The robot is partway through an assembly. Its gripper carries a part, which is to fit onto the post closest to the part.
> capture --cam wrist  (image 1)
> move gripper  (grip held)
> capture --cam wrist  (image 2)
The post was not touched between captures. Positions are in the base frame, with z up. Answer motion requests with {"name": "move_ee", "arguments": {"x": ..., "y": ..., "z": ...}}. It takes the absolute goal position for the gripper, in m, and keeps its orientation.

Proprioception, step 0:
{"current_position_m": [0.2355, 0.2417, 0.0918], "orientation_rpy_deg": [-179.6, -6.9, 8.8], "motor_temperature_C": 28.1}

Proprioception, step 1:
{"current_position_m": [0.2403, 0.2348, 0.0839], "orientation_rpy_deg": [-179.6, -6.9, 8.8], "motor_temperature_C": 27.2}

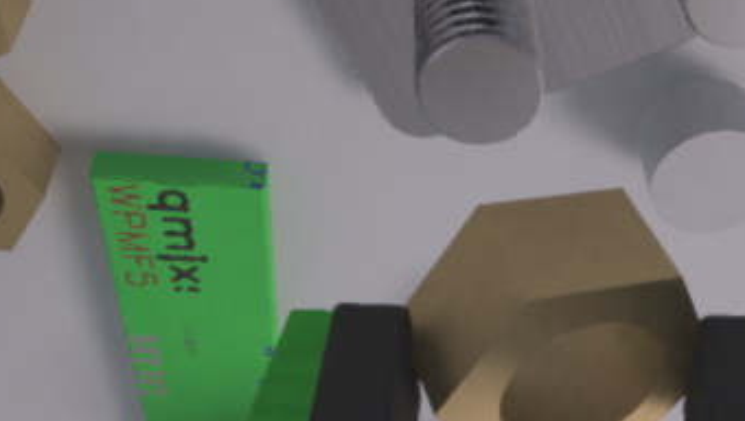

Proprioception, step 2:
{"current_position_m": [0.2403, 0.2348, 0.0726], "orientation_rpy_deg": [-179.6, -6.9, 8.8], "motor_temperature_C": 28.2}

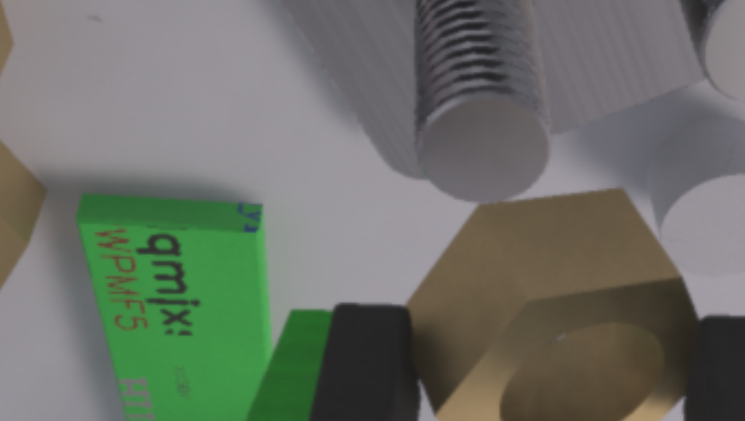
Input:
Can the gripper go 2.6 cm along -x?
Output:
{"name": "move_ee", "arguments": {"x": 0.2143, "y": 0.2348, "z": 0.0726}}

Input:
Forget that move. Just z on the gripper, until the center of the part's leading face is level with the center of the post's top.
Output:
{"name": "move_ee", "arguments": {"x": 0.2403, "y": 0.2348, "z": 0.0531}}
